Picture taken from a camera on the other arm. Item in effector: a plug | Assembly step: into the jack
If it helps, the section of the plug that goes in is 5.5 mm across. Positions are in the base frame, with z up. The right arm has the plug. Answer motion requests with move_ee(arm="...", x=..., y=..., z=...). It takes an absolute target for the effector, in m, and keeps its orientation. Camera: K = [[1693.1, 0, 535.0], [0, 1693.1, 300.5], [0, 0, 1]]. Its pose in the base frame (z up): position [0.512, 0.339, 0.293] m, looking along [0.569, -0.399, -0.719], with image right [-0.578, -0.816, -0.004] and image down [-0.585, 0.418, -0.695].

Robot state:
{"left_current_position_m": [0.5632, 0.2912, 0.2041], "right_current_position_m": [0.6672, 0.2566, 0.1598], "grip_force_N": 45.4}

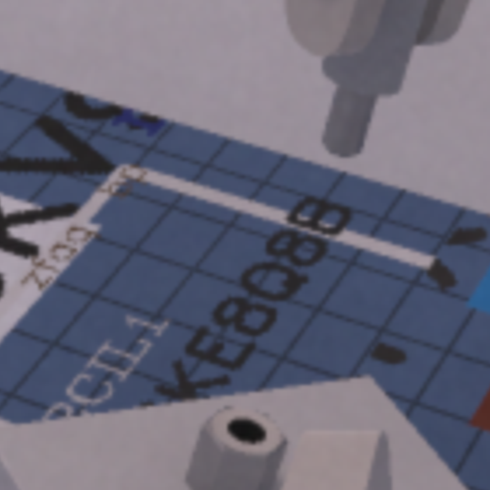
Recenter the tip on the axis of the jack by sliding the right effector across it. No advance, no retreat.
move_ee(arm="right", x=0.6652, y=0.2578, z=0.1604)
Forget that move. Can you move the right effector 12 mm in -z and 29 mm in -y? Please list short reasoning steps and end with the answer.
Now at [0.6672, 0.2566, 0.1598]
Move by [0.0000, -0.0290, -0.0120]
x: 0.6672 + 0.0000 = 0.6672
y: 0.2566 - 0.0290 = 0.2276
z: 0.1598 - 0.0120 = 0.1478
Answer: move_ee(arm="right", x=0.6672, y=0.2276, z=0.1478)
